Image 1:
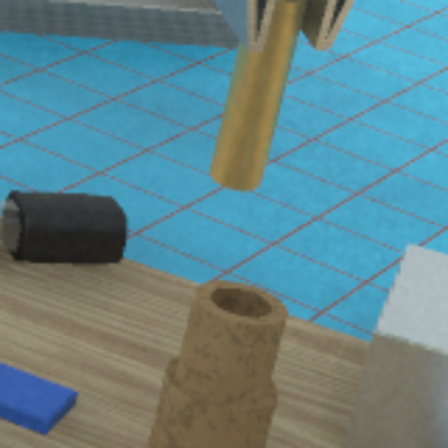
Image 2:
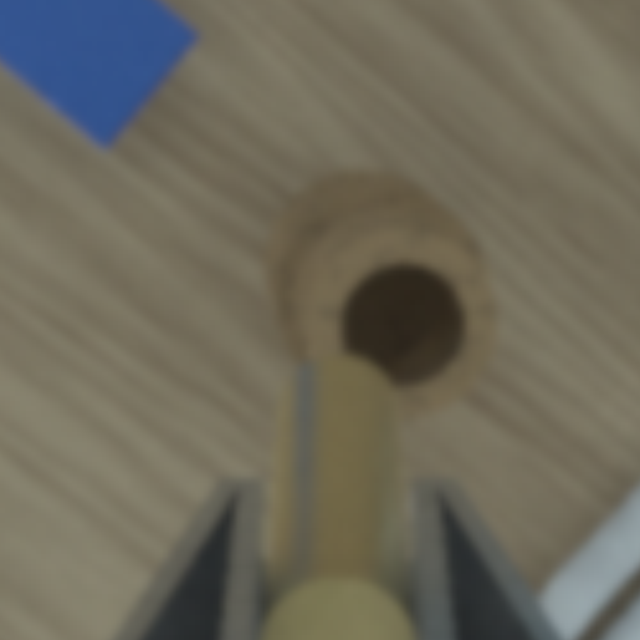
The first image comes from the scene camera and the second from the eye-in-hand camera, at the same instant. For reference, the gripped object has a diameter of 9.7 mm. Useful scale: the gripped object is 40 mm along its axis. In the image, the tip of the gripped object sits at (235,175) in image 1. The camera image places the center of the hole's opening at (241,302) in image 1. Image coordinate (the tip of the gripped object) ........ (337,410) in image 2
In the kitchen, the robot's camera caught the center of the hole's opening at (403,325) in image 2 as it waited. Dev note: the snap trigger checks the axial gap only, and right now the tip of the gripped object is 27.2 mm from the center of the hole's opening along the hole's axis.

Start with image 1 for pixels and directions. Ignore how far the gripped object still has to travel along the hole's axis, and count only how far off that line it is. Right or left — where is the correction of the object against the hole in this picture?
Right

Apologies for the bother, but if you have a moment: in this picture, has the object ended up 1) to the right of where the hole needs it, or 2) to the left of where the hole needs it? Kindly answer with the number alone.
2

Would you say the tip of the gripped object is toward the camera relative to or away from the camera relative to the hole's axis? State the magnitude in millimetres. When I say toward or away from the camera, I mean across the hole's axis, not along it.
toward, 6 mm

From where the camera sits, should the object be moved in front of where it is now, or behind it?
behind

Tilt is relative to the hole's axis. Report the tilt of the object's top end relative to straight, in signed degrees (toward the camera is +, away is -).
+11.4°

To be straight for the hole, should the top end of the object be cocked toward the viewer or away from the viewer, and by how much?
Away from the viewer, 11.4°
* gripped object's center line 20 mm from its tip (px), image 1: (258,83)
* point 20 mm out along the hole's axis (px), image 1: (264,207)
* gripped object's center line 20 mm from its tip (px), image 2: (337,515)
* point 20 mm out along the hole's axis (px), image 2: (430,365)
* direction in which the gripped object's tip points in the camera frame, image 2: [0.00, -0.46, 0.89]
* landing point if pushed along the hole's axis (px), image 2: (312,351)
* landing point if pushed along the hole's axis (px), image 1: (204,307)
